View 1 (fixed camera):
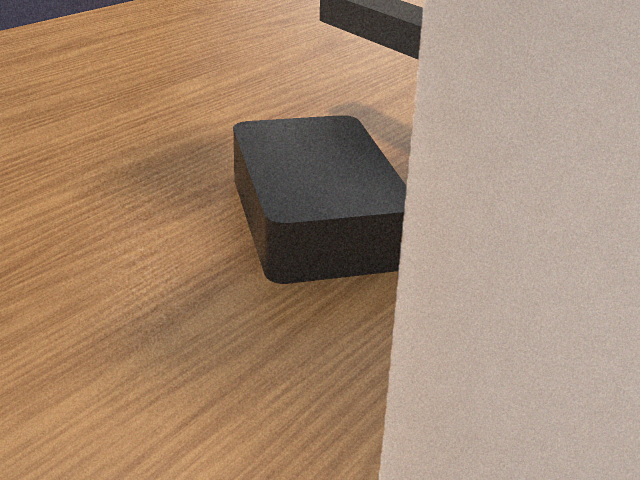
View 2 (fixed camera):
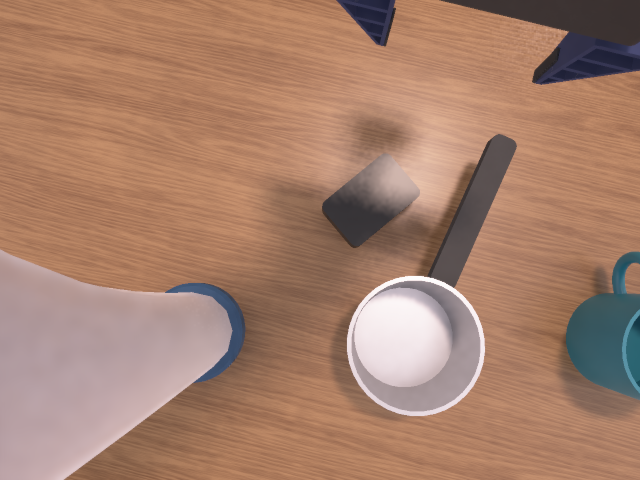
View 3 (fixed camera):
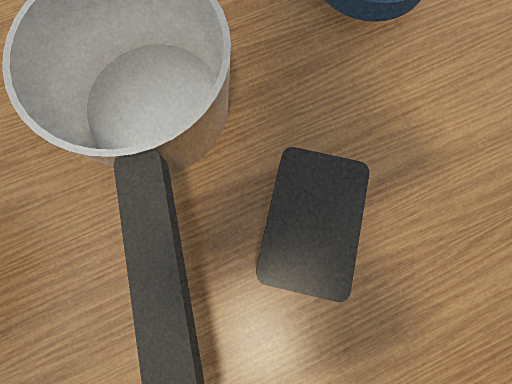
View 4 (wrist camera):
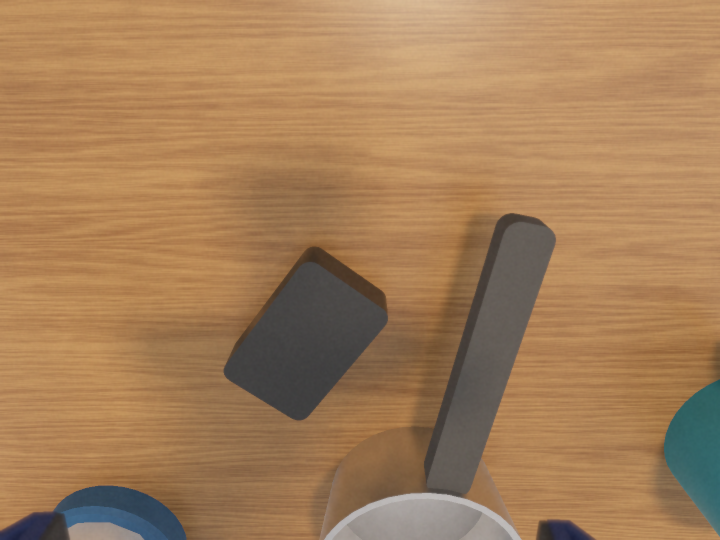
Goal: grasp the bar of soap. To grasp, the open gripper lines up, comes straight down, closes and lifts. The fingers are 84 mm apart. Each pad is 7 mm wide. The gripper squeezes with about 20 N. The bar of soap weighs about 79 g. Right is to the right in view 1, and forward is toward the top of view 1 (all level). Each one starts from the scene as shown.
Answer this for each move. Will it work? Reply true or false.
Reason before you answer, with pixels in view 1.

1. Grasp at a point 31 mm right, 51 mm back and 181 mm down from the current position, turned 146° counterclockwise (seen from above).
Open fingertips: (204, 196) and (421, 175)
Their height above the table: 14 mm
Way in: clear.
The fingers overlap it by 9 mm from their tips.
Width at the pads: 52 mm
Once gripped, the pads press on it head-on.
Weight: about 79 g
Center of mass: (316, 190), 1 mm horizontally from the middle of where it's gripped
The pads can hold that.
Answer: true

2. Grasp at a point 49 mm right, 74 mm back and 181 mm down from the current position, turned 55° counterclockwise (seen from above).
Open fingertips: (335, 166) and (411, 291)
Their height above the table: 14 mm
Way in: a finger hits the bar of soap at (327, 144).
Answer: false

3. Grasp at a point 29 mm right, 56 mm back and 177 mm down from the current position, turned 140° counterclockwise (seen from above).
Open fingertips: (193, 187) and (421, 176)
Their height above the table: 18 mm
Way in: clear.
The fingers overlap it by 5 mm from their tips.
Width at the pads: 52 mm
Once gripped, the pads press on it head-on.
Weight: about 79 g
Center of mass: (316, 190), 6 mm horizontally from the middle of where it's gripped
The pads can hold that.
Answer: true
